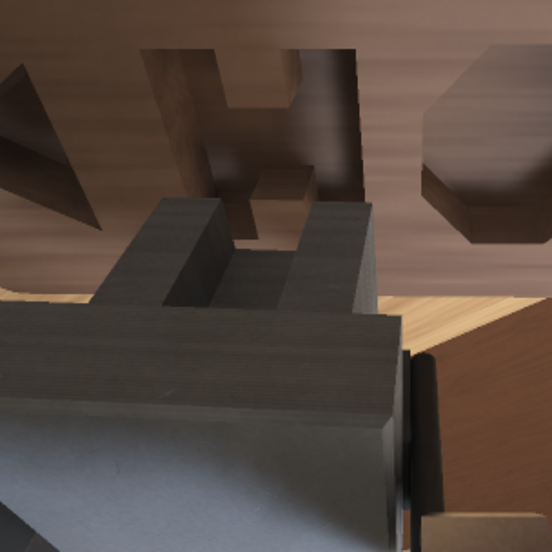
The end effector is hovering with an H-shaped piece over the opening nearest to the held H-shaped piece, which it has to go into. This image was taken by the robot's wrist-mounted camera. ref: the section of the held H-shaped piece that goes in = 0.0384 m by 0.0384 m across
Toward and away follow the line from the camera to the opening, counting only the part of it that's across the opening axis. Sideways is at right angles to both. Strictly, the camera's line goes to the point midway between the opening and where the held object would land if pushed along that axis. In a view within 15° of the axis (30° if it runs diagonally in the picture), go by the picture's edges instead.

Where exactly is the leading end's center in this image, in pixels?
(285, 283)
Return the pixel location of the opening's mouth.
(268, 157)
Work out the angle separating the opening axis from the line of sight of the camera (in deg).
27.7
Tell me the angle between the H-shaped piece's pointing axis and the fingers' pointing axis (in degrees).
4.5
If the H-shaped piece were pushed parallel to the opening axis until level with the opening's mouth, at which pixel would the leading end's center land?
(304, 217)
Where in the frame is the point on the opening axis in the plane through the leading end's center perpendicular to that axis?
(239, 218)
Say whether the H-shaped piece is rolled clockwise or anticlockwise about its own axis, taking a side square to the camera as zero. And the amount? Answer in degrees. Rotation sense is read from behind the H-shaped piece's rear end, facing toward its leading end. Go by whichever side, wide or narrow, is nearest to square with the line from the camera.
23.6° anticlockwise
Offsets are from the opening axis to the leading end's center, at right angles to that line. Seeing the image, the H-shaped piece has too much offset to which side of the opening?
The right
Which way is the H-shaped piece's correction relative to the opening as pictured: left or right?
Left
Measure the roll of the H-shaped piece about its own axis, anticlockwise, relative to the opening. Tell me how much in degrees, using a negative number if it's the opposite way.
-0.3
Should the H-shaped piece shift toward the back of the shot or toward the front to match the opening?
Toward the front
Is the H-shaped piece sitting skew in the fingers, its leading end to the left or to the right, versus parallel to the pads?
right
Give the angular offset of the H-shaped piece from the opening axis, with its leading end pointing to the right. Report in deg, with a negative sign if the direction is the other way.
+1.1
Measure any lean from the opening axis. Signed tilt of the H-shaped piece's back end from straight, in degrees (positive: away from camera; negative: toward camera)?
+2.8°
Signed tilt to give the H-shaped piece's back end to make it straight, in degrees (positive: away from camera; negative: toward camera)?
-2.8°
